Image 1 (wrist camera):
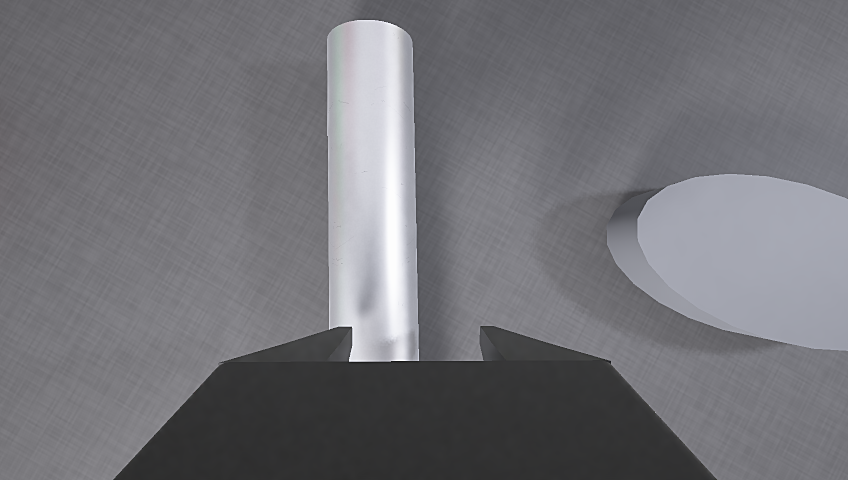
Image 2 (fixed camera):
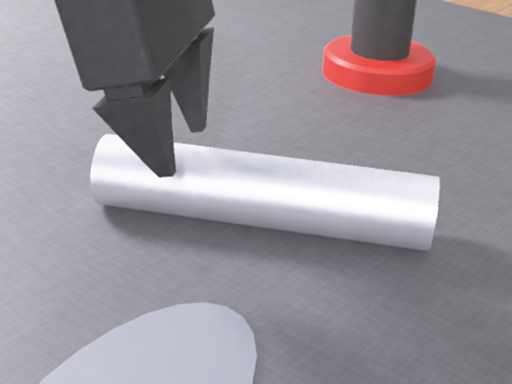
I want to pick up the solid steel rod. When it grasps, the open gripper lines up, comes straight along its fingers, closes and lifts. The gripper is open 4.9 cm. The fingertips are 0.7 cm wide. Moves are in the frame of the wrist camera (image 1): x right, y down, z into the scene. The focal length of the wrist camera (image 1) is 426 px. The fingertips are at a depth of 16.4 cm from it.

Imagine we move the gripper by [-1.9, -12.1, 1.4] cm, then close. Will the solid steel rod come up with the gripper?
No.
